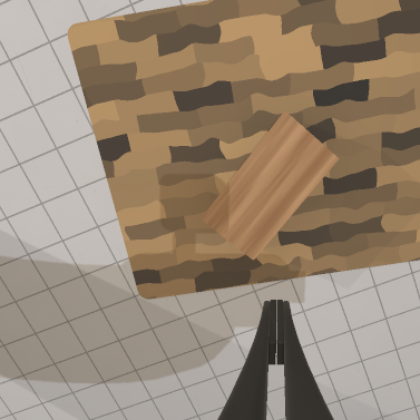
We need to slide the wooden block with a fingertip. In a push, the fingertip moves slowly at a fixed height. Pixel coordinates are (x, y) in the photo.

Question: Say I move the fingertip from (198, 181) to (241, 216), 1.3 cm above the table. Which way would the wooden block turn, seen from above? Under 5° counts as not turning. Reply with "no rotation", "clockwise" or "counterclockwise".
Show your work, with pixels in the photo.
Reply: In the photo, it goes mostly right.
The center of mass is at (268, 186).
The push's line passes below the center of mass.
Pushing right, below the center of mass, turns it counterclockwise.
Answer: counterclockwise
